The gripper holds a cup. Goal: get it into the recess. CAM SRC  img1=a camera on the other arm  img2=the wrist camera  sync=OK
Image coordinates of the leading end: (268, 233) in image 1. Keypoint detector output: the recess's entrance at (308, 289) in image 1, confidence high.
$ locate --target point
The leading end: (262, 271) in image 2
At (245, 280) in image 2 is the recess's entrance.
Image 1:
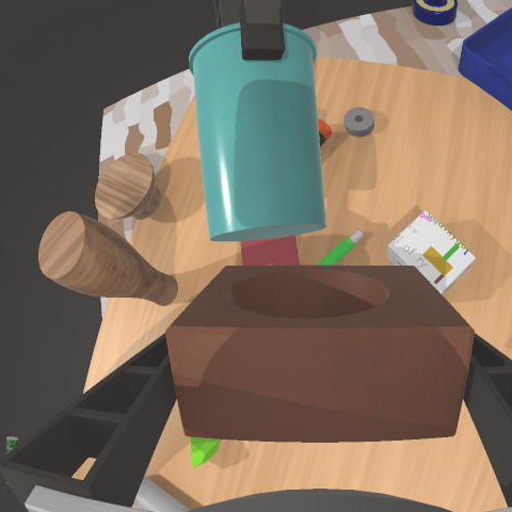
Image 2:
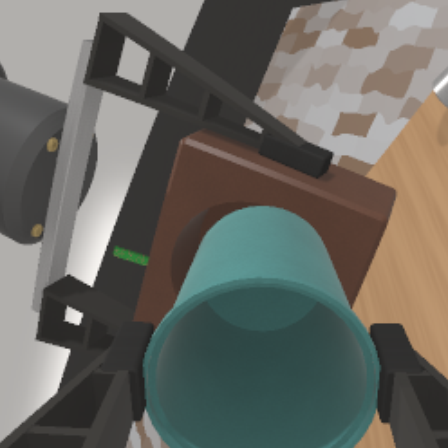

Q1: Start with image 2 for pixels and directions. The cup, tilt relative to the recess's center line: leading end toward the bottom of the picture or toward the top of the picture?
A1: Down
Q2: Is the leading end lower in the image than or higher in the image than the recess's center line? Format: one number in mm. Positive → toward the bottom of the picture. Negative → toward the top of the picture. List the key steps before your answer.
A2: Leading end at (262, 271), recess at (245, 280)
Gap along the axis ≈ 16.8 mm
Pushed straight in, it lands at (277, 251)
Its miss has a component of 32.3 px toward the top of the picture
Scale that way ≈ 3.05 px/mm
Offset = 32.3 / 3.05 = 10.6 mm
Answer: -10.6
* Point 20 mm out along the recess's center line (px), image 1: (308, 225)
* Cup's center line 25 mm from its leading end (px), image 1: (260, 159)
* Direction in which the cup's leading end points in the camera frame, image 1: [0.11, 0.99, 0.05]
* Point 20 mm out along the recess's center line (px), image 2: (225, 306)
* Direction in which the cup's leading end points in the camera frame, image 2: [0.01, -0.35, 0.94]
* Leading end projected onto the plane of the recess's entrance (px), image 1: (269, 283)
